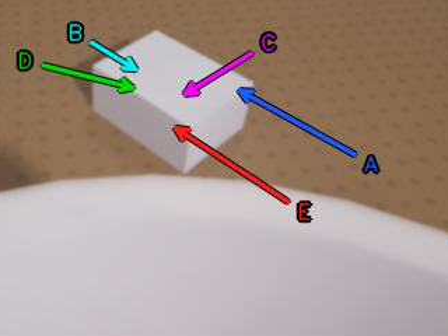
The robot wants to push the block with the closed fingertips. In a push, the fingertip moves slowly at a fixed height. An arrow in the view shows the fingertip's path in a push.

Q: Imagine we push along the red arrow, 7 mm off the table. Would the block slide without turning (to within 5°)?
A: No.
